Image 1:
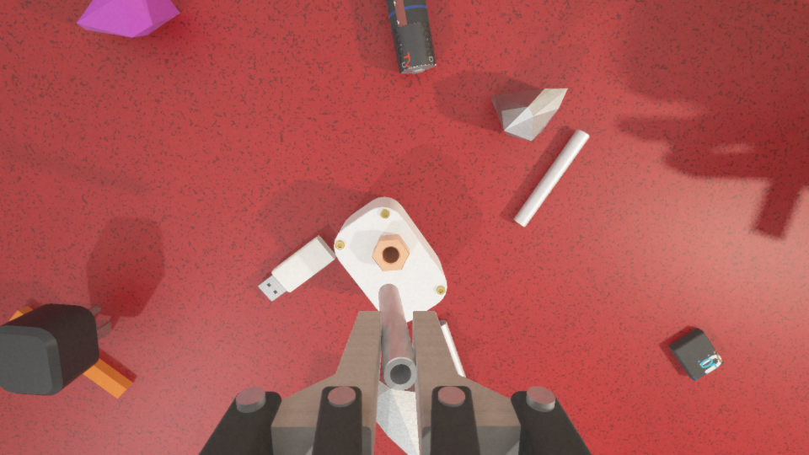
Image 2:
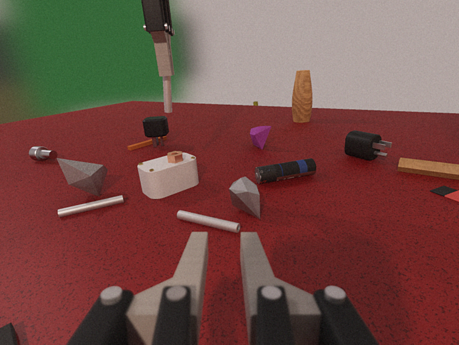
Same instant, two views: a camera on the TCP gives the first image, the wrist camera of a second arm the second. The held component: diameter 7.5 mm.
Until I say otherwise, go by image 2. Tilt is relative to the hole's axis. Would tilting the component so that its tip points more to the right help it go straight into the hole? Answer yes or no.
yes

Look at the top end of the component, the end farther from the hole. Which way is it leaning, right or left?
Right

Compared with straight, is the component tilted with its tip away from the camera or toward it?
It's tilted with its tip away from the camera.

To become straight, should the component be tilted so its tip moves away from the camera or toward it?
It should be tilted so its tip moves toward the camera.
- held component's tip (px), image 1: [388, 293]
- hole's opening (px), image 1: [390, 255]
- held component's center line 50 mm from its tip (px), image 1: [398, 359]
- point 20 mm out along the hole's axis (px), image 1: [389, 270]
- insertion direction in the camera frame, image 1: [-0.02, -0.24, 0.97]
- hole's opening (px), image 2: [174, 153]
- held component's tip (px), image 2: [168, 111]
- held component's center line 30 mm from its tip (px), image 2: [166, 80]
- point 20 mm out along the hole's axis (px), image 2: [171, 134]
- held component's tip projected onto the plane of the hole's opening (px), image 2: [174, 153]
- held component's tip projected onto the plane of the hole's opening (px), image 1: [390, 255]

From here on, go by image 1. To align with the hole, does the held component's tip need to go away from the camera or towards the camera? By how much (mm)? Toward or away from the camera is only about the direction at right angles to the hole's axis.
towards, 0.1 mm
